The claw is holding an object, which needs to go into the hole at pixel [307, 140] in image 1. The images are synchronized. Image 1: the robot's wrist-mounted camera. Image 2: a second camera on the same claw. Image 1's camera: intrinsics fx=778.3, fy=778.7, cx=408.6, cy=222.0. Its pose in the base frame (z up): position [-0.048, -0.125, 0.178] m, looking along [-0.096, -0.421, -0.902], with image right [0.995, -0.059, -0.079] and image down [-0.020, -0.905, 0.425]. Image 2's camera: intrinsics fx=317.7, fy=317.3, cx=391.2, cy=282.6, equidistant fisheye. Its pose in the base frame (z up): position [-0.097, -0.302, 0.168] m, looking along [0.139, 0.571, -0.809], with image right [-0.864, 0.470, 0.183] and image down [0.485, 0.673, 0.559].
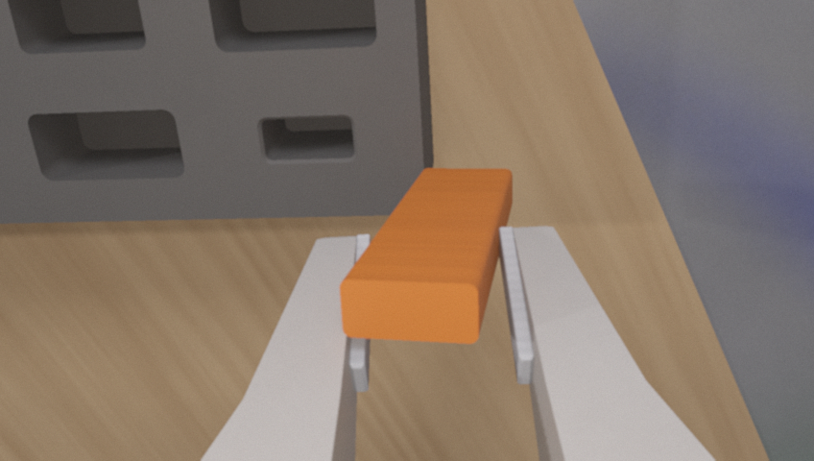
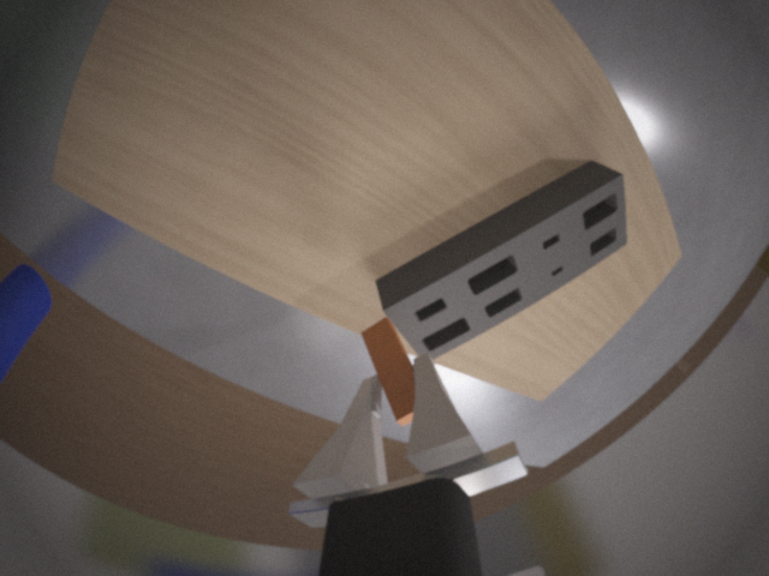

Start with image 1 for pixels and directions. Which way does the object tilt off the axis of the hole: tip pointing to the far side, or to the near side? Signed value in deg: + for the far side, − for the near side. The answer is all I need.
4.8

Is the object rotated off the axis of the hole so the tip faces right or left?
right

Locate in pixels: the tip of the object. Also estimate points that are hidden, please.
(466, 188)

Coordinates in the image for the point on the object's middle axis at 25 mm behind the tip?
(448, 227)

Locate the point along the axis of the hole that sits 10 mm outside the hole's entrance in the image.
(297, 157)

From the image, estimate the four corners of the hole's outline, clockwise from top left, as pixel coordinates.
(259, 120), (350, 117), (354, 159), (265, 161)

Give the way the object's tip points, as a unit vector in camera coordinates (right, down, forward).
[0.20, -0.31, 0.93]

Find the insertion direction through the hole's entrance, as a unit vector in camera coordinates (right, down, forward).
[0.08, -0.42, 0.90]

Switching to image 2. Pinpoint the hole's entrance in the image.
(430, 310)

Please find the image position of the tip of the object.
(376, 328)

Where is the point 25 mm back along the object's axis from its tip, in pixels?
(391, 360)

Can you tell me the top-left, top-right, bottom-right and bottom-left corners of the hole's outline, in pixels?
(414, 313), (441, 298), (447, 307), (420, 322)

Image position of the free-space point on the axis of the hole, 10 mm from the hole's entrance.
(435, 321)

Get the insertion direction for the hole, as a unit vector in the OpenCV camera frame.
[-0.18, -0.56, 0.81]

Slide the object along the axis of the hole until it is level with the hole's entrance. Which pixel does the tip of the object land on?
(375, 325)

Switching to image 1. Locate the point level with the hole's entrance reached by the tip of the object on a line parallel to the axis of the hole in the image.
(467, 183)
